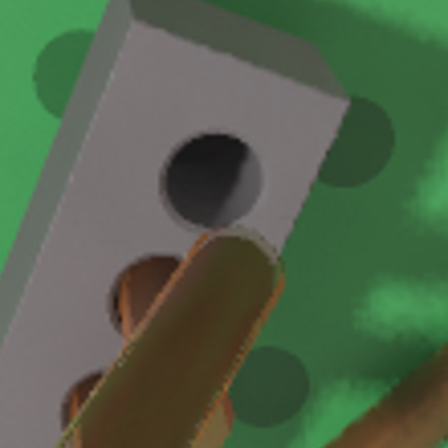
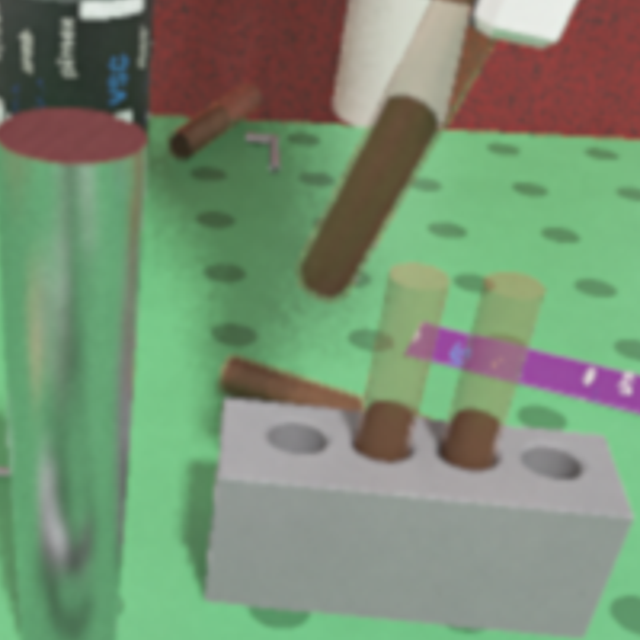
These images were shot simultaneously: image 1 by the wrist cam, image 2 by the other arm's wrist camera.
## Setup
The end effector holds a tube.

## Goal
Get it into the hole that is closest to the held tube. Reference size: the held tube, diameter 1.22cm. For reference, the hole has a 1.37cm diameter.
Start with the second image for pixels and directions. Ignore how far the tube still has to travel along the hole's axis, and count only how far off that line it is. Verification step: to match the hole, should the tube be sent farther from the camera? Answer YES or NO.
YES
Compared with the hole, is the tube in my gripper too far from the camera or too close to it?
It's too close to the camera.
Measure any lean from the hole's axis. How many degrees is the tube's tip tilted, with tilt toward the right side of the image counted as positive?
-16°
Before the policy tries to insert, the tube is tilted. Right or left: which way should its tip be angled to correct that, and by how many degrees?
Right, 16 degrees
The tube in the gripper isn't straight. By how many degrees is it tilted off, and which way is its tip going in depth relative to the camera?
17°, tip away from the camera
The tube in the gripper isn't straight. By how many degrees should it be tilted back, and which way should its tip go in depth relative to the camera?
17°, tip toward the camera
